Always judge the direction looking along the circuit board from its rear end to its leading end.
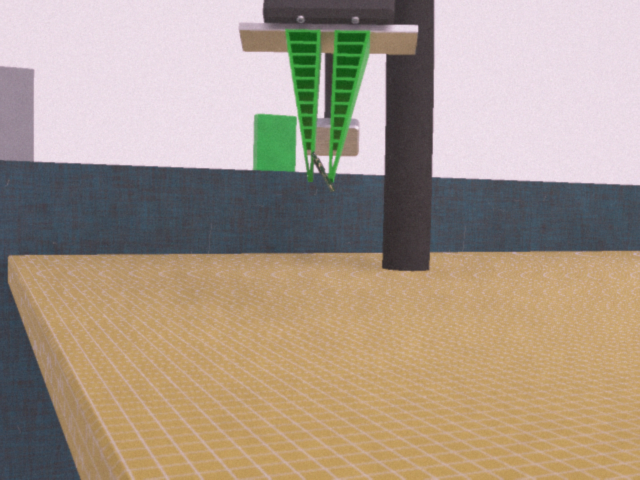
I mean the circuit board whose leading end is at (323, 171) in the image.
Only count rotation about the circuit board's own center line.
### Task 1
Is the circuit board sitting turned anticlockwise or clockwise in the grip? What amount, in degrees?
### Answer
clockwise, 30 degrees
